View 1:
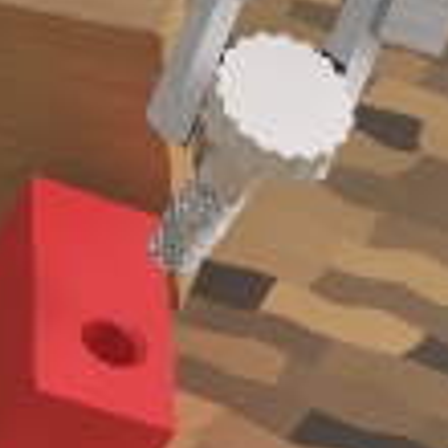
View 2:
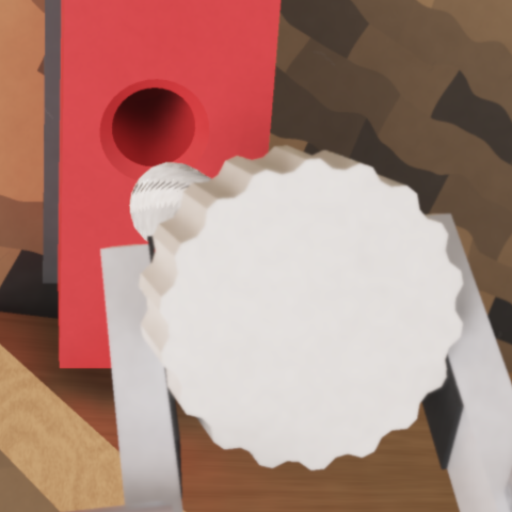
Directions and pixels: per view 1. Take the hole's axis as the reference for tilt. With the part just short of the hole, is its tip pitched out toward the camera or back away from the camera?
Back away from the camera
